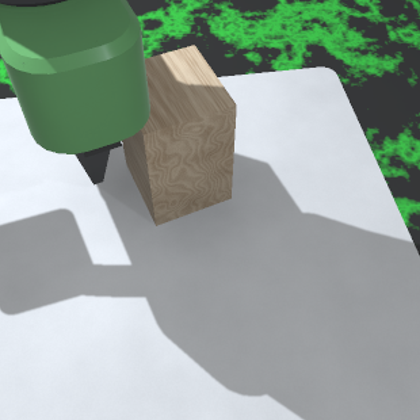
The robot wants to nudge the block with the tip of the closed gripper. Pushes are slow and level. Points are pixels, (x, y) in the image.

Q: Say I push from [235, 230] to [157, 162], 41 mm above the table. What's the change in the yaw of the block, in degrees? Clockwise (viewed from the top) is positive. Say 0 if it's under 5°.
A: 21
